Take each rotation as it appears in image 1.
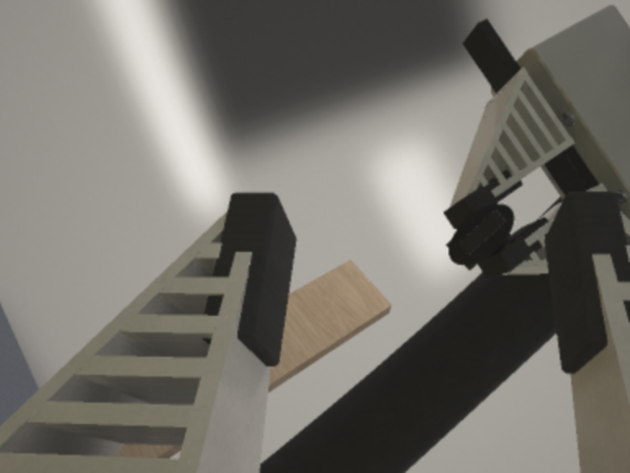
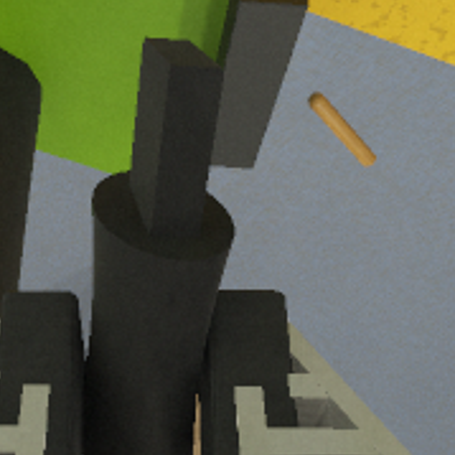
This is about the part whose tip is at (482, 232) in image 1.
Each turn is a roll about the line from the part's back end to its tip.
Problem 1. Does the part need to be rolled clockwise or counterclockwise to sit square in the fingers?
Clockwise
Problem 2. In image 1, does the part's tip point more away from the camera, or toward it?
Toward
